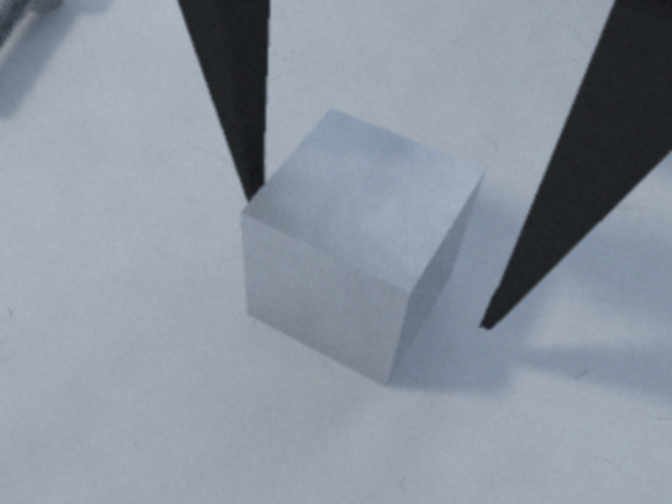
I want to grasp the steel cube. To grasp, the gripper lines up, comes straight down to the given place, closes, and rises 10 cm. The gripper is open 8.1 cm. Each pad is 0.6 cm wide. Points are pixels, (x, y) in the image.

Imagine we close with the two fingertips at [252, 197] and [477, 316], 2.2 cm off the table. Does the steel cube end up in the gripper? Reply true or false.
true
